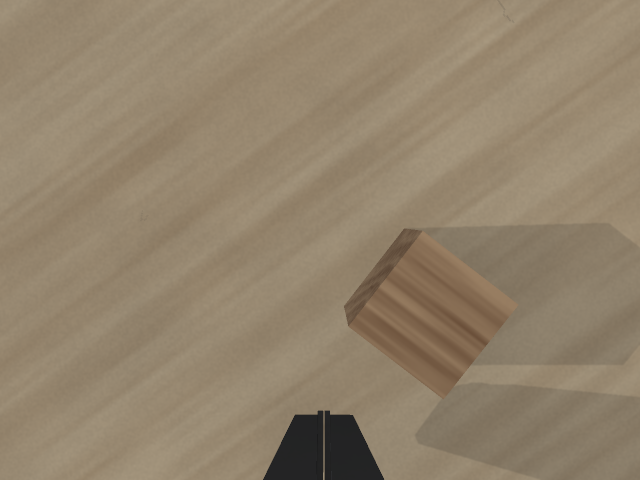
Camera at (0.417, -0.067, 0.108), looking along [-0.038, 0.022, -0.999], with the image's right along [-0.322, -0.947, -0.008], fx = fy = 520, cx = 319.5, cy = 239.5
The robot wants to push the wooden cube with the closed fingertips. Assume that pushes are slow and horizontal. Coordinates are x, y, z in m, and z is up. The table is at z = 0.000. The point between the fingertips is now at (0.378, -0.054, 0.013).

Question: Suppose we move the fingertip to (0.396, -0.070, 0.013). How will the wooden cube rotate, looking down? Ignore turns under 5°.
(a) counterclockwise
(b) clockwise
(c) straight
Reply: b

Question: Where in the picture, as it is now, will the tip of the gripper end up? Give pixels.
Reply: (376, 322)

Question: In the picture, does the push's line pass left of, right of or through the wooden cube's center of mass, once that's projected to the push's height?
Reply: Left of it

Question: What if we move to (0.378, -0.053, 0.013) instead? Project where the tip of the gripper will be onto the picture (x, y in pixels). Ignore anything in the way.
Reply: (314, 439)

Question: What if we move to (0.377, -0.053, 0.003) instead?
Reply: (322, 423)
